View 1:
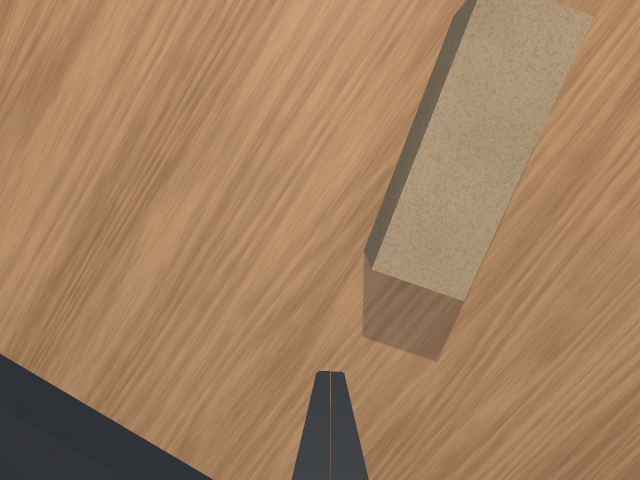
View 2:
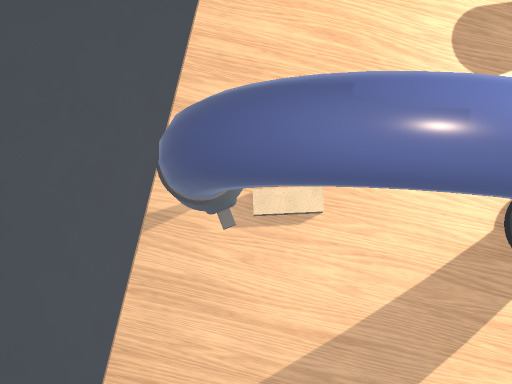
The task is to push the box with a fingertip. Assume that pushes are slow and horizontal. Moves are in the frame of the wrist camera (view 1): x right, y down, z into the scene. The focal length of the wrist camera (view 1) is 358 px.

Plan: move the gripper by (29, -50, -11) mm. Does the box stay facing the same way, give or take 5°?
Yes.

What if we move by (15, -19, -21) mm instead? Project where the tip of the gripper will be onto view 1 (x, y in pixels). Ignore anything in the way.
(390, 334)
